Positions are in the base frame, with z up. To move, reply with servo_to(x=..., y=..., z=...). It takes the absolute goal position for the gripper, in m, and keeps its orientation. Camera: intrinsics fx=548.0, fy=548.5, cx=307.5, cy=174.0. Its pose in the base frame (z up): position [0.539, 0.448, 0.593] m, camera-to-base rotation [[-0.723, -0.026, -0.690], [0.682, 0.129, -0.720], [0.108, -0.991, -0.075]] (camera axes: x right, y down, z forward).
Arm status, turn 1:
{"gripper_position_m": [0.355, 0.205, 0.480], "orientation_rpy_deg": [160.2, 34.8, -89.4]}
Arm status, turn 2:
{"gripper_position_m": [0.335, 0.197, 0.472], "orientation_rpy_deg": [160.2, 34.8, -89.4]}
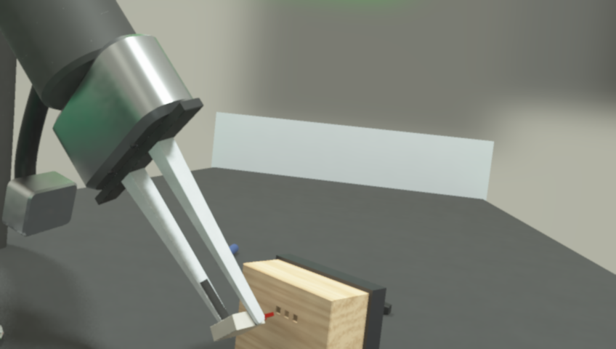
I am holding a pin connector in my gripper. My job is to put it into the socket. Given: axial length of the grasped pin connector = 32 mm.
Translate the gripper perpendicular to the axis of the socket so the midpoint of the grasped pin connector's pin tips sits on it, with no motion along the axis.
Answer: servo_to(x=0.335, y=0.206, z=0.476)
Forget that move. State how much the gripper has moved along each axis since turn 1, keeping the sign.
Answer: [-0.020, -0.008, -0.008]
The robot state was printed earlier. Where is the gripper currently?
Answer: [0.335, 0.197, 0.472]
